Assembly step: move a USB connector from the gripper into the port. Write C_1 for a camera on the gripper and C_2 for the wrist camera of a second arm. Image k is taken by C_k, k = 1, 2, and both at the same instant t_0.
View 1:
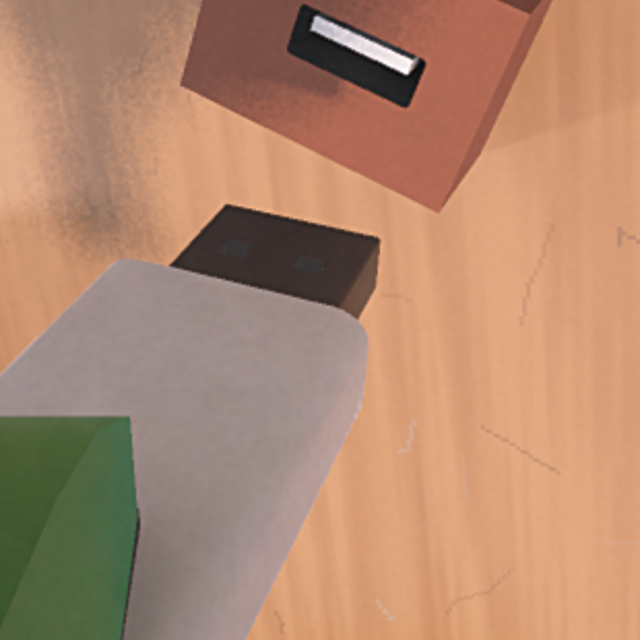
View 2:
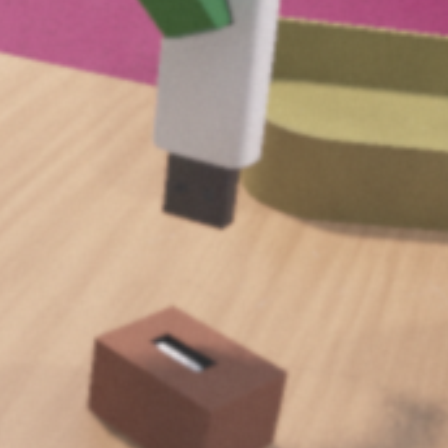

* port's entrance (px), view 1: [354, 56]
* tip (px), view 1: [300, 245]
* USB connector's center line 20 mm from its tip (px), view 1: [180, 408]
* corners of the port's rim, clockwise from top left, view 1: [301, 2], [428, 60], [407, 110], [285, 52]
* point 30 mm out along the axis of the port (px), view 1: [194, 182]
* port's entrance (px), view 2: [183, 351]
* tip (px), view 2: [197, 218]
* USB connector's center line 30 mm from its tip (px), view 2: [216, 49]
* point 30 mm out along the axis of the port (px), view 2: [206, 196]
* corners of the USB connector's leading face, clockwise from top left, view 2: [160, 213], [173, 206], [234, 224], [222, 231]
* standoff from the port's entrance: 21.7 mm
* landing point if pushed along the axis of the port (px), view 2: [181, 326]
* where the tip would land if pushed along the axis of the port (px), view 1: [393, 144]
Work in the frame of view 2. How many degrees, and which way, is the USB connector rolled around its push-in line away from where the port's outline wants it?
15° counterclockwise.
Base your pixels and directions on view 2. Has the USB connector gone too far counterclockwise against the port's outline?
Yes
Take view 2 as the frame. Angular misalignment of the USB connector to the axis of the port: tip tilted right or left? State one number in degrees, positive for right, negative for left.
1
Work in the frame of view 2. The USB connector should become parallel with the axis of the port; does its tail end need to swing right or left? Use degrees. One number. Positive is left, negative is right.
-1
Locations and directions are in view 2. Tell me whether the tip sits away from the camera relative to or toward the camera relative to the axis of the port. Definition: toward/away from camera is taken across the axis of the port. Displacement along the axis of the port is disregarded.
away
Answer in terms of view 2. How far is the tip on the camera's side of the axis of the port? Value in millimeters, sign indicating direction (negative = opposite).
-8.6
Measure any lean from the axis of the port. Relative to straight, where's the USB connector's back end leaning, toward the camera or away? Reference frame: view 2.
It's leaning away from the camera.
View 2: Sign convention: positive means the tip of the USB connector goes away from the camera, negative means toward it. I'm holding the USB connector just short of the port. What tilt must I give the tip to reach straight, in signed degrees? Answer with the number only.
4
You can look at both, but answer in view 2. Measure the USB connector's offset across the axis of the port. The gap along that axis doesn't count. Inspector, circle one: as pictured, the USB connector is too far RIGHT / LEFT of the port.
Left
